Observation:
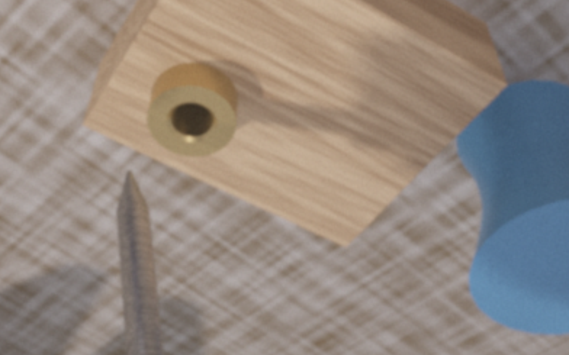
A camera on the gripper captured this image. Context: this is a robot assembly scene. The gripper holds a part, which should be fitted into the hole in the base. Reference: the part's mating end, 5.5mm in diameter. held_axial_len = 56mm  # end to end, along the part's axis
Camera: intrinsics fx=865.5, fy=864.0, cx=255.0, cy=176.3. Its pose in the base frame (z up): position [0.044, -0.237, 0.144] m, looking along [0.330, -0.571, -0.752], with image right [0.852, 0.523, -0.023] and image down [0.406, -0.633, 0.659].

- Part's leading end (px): (129, 171)
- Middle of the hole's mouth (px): (191, 122)
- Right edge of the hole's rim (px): (212, 126)
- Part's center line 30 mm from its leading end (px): (142, 327)
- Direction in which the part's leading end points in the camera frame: [-0.15, -0.80, 0.58]
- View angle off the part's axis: 53 degrees
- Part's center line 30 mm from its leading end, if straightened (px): (102, 304)
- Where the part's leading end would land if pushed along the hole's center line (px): (137, 133)
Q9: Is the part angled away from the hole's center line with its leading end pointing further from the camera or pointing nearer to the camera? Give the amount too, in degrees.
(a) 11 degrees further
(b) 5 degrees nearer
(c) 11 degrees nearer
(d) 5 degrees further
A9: c
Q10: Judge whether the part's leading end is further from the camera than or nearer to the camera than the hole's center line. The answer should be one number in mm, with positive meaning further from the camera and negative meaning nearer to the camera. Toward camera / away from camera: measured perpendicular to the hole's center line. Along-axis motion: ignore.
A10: 5
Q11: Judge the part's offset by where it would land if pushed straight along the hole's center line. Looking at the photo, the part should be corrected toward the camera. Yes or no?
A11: Yes
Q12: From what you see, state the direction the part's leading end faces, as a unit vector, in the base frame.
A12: [-0.26, 0.10, -0.96]
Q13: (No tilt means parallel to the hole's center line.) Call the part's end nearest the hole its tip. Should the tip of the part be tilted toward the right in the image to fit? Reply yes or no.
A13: yes
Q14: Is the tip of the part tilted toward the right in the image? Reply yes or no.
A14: no
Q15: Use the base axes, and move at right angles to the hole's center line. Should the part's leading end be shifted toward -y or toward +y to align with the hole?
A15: +y
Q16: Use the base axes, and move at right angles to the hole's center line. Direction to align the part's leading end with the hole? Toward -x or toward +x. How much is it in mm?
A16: +x, 7 mm
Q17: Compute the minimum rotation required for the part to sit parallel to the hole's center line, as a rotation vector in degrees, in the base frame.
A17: [-6, -15, 0]
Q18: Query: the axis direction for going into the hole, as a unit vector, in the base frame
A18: [0.00, 0.00, -1.00]
